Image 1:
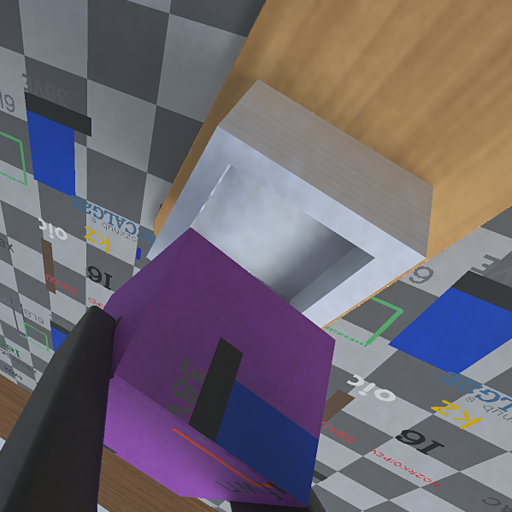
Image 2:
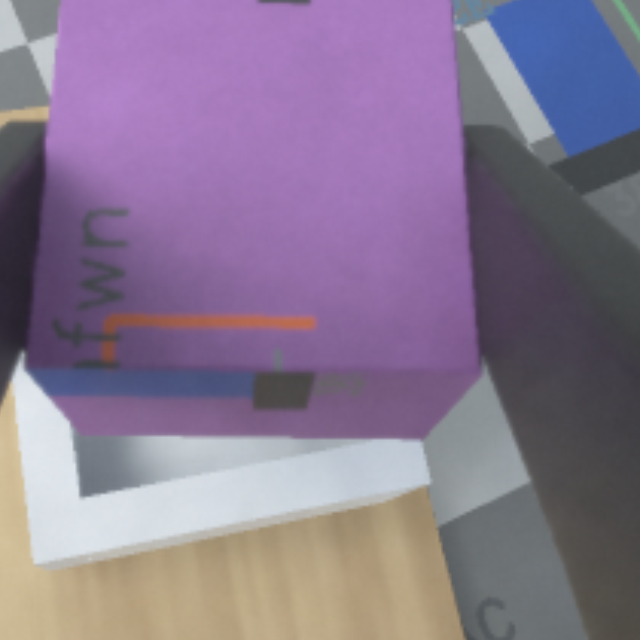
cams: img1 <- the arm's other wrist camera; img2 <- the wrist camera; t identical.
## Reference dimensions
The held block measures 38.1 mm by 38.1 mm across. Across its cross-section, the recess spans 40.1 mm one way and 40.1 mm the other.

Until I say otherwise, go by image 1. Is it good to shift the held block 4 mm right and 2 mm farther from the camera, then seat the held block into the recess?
Not yet. Tilt the held block's tail end 5.3 degrees left and 3.3 degrees closer to the camera, pivoting on its leading end. Twist it 12.2 degrees counterclockwise, as seen from its tail end. Then make that move, and guide it straight in.
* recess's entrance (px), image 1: (257, 257)
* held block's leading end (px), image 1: (209, 313)
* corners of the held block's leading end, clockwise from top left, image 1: (112, 294), (191, 225), (335, 338), (222, 373)
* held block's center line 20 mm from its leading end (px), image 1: (179, 388)
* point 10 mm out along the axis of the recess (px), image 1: (245, 281)
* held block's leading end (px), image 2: (253, 274)
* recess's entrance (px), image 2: (202, 325)
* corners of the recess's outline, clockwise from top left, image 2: (42, 214), (308, 175), (371, 441), (80, 498)
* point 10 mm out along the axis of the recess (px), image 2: (207, 306)
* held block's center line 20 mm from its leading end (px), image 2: (254, 213)
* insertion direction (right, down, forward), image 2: [-0.10, 0.39, 0.91]
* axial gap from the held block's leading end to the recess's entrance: 26 mm
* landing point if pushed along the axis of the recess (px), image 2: (233, 327)
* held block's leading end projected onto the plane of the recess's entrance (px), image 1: (246, 246)
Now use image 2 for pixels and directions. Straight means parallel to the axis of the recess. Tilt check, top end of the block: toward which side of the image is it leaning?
Left
